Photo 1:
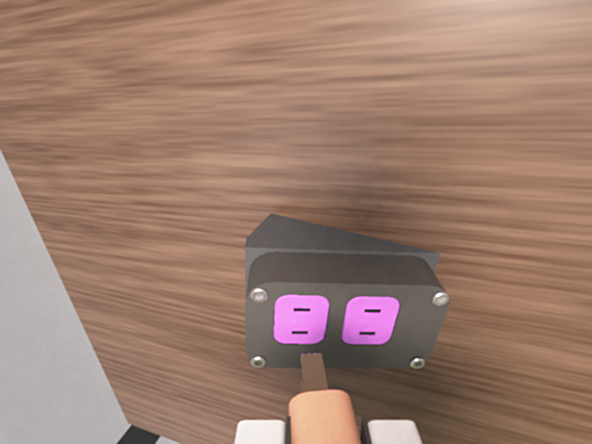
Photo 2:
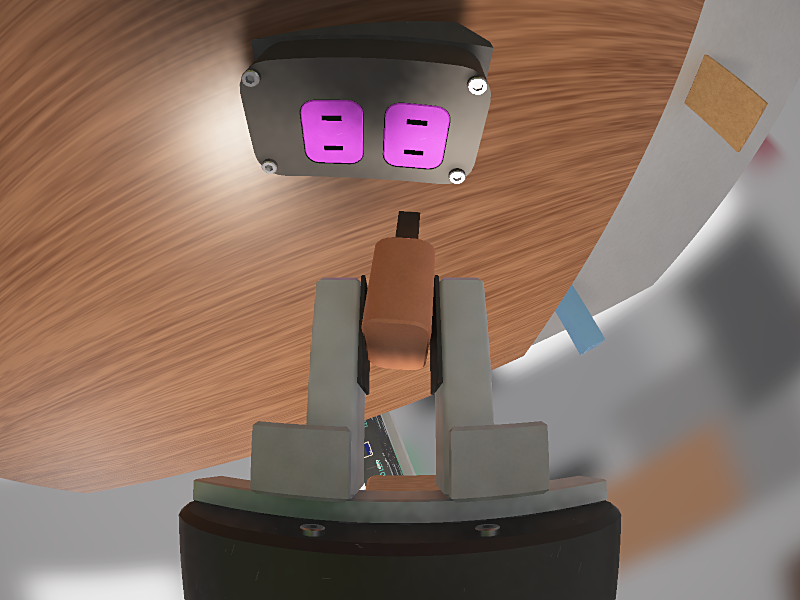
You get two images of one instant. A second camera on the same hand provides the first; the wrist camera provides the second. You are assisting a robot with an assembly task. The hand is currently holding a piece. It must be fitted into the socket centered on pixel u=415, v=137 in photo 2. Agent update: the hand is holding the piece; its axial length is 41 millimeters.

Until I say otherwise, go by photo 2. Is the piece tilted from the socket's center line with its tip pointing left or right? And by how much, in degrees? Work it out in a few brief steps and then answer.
Tip at (409, 227)
30 mm back along its center line: (400, 312)
If it were straight, that would be at (405, 312)
The difference has a component of 5.6 px left
At about 3.86 px/mm, that's 5.6 / 3.86 = 1.5 mm
Its rear end leans asin(1.5 / 30) = 3° that way, so its tip points right
=> 3° right

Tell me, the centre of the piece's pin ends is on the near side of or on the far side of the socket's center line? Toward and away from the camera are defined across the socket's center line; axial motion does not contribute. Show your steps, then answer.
Photo 2: tip at (409, 227), socket at (415, 137)
Photo 1: tip at (310, 368), socket at (300, 321)
Let g be the gap along the axis, d the offset away from photo 2's camera, and s the offset to the right in photo 2
s ≈ -1.1 mm
In photo 2 it looks 27.3 mm out along the axis: 0.54 g + 0.84 d + 0.01 s = 27.3
In photo 1 it looks 14.2 mm out along the axis: 0.72 g - 0.69 d - 0.04 s = 14.2
Solving: g = 31.4 mm, d = 12.3 mm
=> far side

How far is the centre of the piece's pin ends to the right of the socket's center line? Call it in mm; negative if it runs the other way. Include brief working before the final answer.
Tip at (409, 227), socket at (415, 137)
Gap along the axis ≈ 31.5 mm
Pushed straight in, it lands at (411, 165)
Its miss has a component of 3.1 px left
Scale that way ≈ 2.83 px/mm
Offset = 3.1 / 2.83 = 1.1 mm
=> -1.1

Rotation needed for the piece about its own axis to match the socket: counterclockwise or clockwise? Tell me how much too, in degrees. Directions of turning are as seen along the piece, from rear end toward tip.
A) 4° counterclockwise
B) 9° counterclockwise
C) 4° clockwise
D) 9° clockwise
C

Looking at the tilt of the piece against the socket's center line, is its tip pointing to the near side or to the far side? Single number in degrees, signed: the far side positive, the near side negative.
0
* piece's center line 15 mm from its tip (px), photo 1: (317, 416)
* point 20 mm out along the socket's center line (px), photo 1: (304, 363)
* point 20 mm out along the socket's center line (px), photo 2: (414, 172)
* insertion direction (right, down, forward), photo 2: [0.04, -0.85, 0.52]
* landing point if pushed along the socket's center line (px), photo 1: (303, 298)

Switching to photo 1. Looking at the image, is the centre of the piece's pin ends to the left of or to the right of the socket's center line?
right
